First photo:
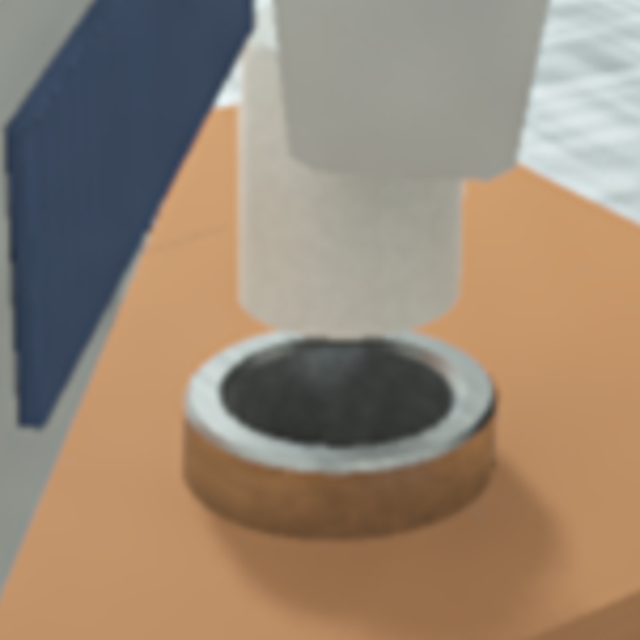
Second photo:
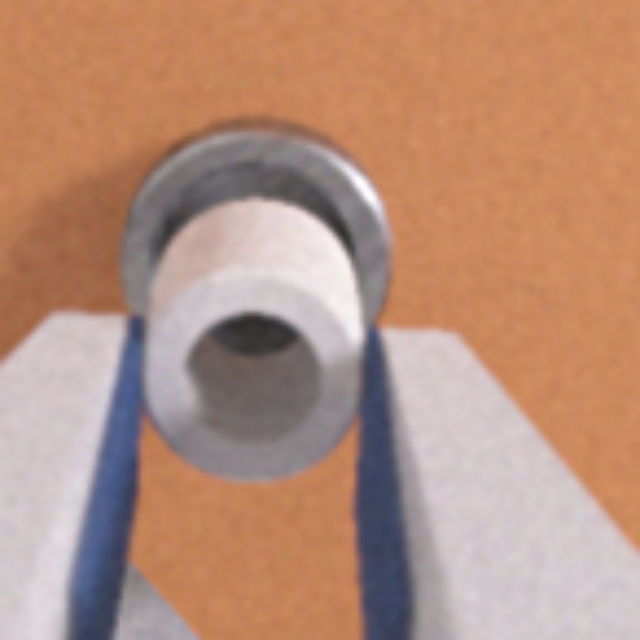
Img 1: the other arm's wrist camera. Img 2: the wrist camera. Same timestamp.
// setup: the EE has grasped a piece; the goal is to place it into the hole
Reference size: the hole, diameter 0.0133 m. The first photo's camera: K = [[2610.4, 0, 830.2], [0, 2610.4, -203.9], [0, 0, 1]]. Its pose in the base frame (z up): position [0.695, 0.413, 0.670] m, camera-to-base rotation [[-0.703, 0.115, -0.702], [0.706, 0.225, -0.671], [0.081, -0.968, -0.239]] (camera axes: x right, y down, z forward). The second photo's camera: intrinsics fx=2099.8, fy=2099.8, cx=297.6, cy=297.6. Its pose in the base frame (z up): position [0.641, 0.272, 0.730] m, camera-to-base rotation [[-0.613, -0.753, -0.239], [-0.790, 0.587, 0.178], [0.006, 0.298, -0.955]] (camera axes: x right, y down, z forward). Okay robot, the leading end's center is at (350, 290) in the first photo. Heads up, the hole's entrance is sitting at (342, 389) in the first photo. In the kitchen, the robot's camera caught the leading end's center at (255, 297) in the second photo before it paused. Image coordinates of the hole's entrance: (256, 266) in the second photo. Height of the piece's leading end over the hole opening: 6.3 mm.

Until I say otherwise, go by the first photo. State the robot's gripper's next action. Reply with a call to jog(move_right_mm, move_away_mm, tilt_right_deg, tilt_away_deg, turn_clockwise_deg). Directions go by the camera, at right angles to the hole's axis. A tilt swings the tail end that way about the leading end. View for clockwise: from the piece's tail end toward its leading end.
jog(-0.2, 0.0, 1, 0, 0)
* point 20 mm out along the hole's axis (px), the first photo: (355, 70)
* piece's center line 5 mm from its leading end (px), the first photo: (351, 210)
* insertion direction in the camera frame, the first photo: [-0.08, 0.97, 0.24]
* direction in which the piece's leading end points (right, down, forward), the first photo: [-0.06, 0.97, 0.24]
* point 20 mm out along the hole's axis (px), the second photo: (251, 365)
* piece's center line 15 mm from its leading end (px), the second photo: (252, 371)
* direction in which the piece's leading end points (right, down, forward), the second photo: [-0.01, -0.28, 0.96]
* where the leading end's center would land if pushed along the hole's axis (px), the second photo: (256, 269)
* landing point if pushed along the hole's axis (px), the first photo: (346, 389)
